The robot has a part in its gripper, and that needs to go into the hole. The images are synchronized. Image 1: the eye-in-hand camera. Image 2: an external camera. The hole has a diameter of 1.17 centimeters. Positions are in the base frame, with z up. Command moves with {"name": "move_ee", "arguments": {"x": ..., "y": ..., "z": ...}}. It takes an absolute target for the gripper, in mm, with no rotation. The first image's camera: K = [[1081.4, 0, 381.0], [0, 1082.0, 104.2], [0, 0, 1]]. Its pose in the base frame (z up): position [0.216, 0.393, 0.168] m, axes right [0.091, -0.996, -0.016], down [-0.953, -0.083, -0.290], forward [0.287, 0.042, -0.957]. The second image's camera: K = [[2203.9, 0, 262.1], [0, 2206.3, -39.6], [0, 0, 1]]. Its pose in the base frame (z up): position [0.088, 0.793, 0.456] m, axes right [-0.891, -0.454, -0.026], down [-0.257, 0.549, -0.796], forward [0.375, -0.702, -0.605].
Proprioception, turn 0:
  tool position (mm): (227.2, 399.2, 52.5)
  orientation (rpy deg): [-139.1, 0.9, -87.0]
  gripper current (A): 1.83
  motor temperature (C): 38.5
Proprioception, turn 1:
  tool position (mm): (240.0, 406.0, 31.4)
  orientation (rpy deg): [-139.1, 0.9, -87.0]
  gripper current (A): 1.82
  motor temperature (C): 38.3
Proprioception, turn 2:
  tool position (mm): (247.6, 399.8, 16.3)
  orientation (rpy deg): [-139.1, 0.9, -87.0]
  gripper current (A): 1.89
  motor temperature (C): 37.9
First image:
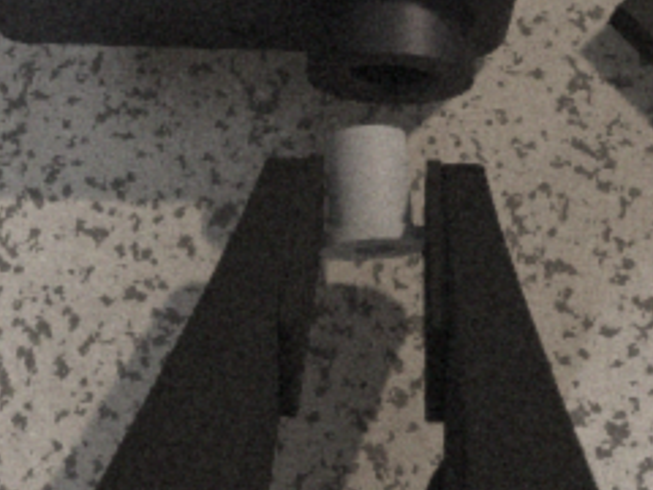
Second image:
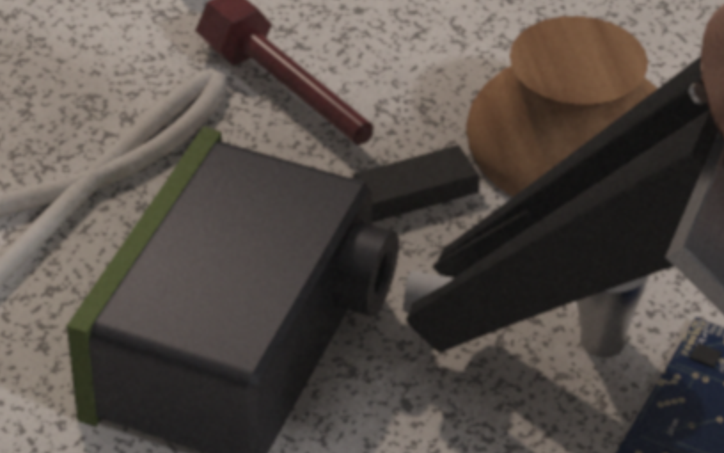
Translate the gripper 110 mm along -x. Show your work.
Now at (247.6, 399.8, 16.3)
Move by (-110.0, 0.0, 0.0)
x: 247.6 - 110.0 = 137.6
y: 399.8 + 0.0 = 399.8
z: 16.3 + 0.0 = 16.3
Final answer: {"name": "move_ee", "arguments": {"x": 137.6, "y": 399.8, "z": 16.3}}
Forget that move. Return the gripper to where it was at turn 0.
{"name": "move_ee", "arguments": {"x": 227.2, "y": 399.2, "z": 52.5}}
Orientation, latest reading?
[-139.1, 0.9, -87.0]
